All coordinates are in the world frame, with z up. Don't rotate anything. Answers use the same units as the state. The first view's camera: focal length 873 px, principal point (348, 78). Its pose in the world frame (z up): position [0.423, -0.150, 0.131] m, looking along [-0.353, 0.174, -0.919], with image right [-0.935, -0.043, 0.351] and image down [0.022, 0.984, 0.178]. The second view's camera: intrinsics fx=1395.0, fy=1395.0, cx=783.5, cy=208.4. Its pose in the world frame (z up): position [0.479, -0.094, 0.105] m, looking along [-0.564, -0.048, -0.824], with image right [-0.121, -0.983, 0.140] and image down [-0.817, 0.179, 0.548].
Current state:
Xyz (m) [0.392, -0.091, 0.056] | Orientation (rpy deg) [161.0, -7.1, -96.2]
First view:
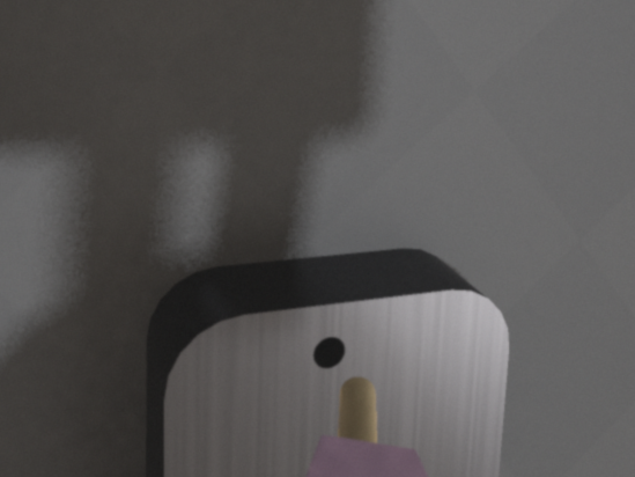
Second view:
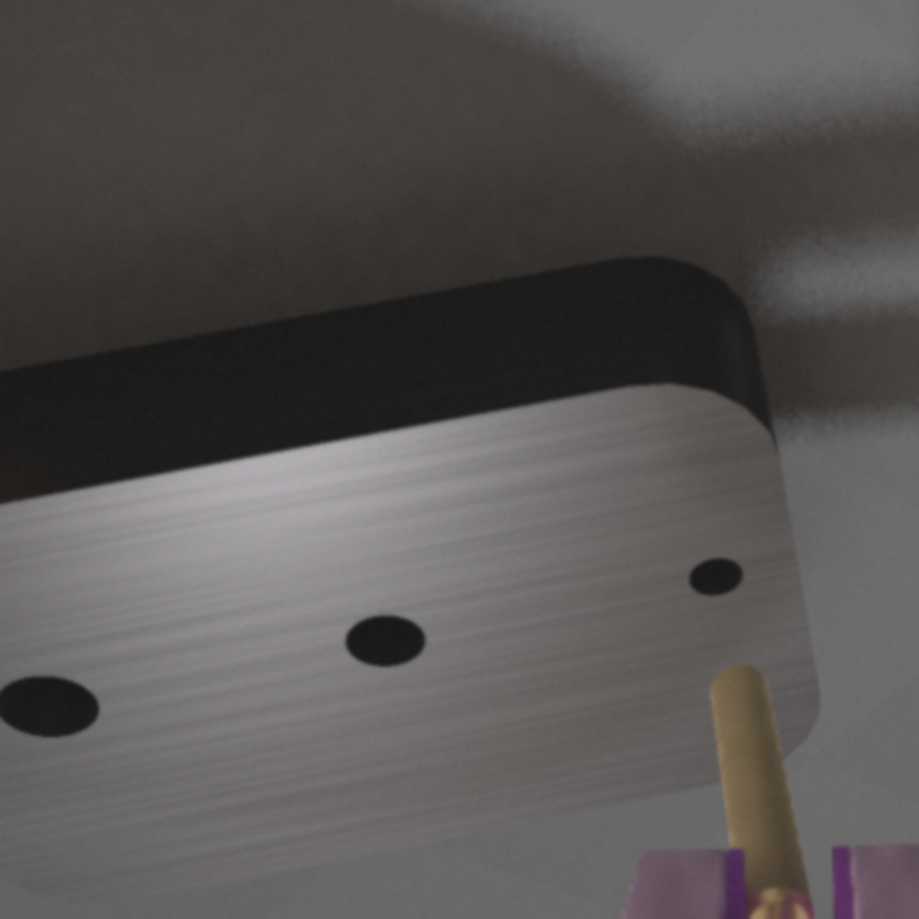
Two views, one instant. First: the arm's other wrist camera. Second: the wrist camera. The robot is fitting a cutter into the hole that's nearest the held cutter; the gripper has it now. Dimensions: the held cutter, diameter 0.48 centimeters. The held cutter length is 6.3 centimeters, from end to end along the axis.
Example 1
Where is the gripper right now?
[0.392, -0.091, 0.056]
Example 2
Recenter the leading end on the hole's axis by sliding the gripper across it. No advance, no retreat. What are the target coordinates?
[0.392, -0.090, 0.056]
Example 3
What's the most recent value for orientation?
[161.0, -7.1, -96.2]
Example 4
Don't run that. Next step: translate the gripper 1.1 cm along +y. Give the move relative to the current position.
[0.000, 0.011, 0.000]
